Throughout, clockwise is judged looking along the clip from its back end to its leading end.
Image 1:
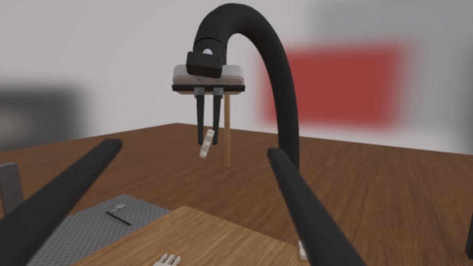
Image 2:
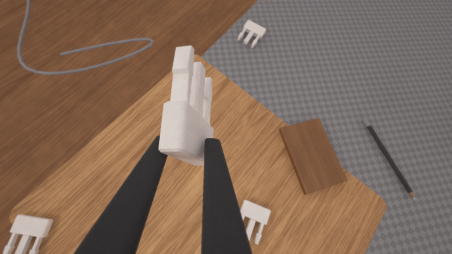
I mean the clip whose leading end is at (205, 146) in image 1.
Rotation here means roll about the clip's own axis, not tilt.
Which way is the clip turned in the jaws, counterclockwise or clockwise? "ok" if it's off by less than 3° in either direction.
counterclockwise
